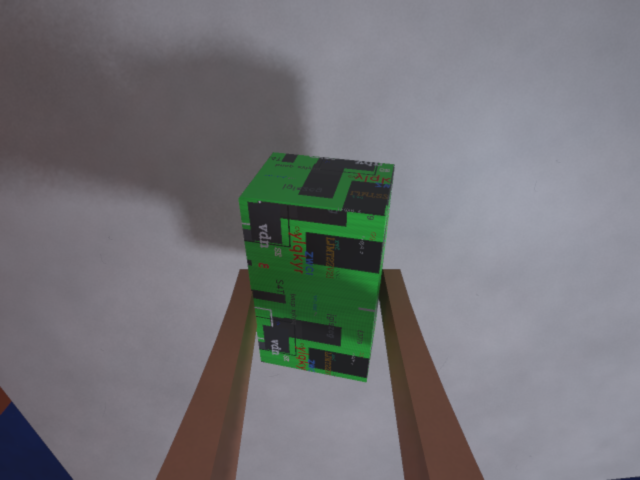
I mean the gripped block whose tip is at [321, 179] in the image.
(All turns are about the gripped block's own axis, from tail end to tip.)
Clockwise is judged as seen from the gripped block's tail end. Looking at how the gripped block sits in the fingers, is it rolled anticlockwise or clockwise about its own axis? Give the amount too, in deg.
13° anticlockwise
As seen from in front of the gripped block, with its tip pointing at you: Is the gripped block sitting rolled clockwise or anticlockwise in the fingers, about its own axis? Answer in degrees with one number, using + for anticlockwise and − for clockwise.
-13
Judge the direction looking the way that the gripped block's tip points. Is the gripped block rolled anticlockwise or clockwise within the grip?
Anticlockwise
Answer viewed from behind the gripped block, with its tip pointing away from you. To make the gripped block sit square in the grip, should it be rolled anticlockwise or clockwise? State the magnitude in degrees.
13° clockwise
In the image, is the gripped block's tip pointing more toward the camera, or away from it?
Toward
